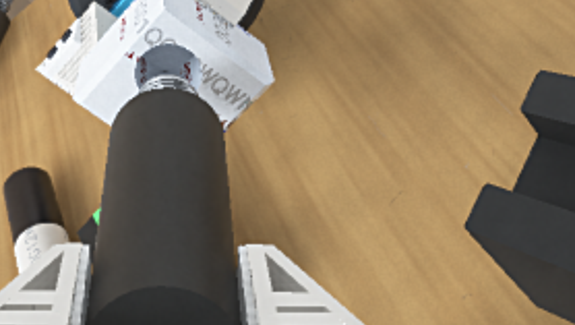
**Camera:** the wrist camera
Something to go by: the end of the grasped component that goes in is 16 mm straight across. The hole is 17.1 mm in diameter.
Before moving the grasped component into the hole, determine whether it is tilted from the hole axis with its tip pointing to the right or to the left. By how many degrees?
Right, 0.7 deg
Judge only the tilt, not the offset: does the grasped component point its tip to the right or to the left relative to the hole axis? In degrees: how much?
Right, 0.7 deg
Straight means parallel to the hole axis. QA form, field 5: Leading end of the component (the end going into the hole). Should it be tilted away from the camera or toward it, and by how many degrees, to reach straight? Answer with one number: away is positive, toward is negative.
-6.7°
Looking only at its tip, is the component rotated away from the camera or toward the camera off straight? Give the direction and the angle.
Away from the camera, 6.7°
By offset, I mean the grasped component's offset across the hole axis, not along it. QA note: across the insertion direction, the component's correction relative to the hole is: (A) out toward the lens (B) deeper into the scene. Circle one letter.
A
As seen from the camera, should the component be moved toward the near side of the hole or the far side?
near
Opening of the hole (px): [168, 74]
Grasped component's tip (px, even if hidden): [167, 104]
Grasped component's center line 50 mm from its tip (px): [165, 220]
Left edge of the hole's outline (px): [134, 74]
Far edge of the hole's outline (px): [168, 104]
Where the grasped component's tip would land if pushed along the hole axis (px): [167, 80]
